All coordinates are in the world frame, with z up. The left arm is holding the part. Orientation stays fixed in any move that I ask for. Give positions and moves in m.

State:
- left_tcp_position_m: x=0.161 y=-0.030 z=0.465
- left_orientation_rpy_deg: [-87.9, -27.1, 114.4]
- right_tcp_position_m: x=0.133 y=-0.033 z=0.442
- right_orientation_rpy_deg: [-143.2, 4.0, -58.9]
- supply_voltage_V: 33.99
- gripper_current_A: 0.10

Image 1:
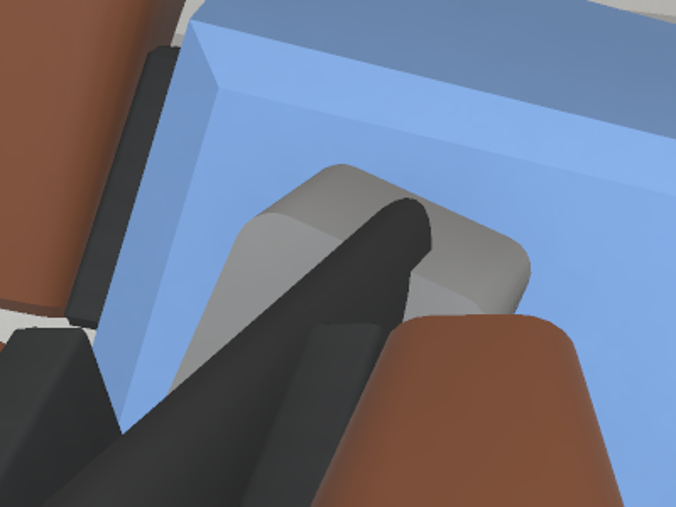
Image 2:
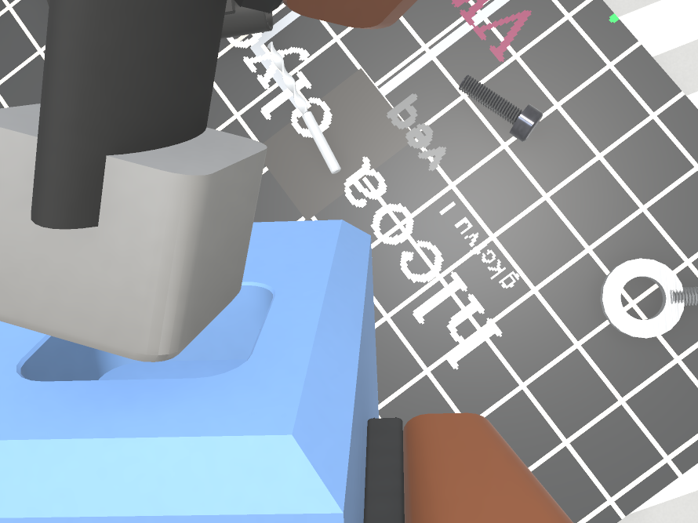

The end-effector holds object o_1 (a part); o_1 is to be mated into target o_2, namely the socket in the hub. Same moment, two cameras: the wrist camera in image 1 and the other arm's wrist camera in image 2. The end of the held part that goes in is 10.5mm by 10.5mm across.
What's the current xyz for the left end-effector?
x=0.161 y=-0.030 z=0.465
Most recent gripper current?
0.10 A
